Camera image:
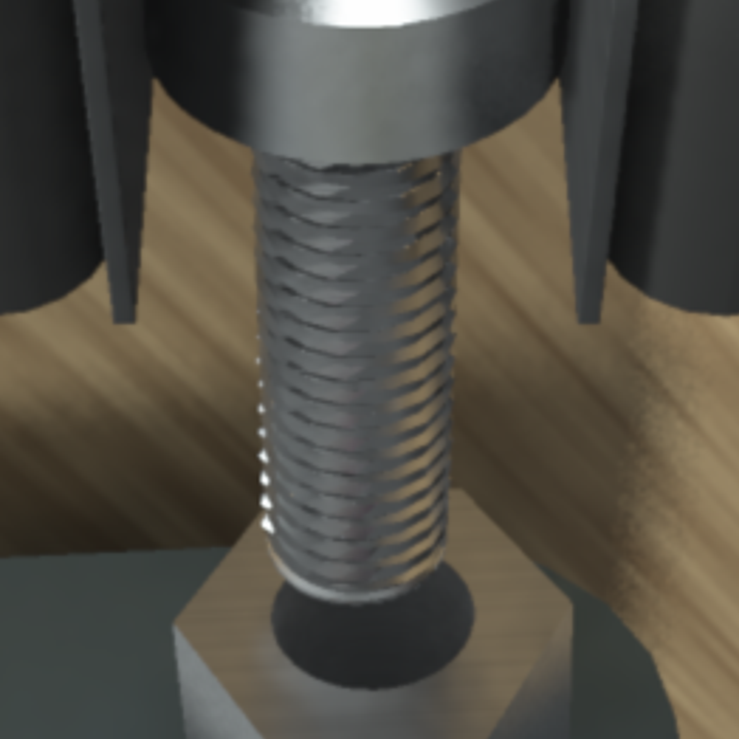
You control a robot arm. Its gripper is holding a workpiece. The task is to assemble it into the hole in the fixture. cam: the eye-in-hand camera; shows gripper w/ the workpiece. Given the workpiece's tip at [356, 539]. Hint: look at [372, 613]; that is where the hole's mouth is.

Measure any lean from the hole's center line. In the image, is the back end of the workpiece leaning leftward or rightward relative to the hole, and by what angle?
Rightward, 2.0°
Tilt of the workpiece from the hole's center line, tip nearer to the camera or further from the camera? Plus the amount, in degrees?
Further, 3.1 degrees
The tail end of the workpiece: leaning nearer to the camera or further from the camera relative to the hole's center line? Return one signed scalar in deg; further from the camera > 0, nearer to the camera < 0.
-3.1
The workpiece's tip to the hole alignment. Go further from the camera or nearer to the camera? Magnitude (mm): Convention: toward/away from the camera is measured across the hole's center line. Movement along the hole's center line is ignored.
Nearer, 1.9 mm
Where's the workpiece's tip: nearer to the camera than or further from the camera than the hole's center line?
Further
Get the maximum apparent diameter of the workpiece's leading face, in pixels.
178 px
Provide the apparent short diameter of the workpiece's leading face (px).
132 px
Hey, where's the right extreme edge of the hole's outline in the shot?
[474, 608]
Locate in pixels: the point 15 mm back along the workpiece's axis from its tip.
[356, 276]
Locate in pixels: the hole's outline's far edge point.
[369, 541]
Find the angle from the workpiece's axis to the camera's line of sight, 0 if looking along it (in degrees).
42.7 degrees
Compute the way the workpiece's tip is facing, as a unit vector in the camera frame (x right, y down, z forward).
[0.00, 0.78, 0.63]
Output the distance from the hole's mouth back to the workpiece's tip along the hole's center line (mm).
2.5 mm
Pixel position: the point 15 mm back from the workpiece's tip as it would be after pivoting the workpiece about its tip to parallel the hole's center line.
[342, 263]
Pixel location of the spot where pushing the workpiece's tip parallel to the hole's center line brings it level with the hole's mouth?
[358, 581]
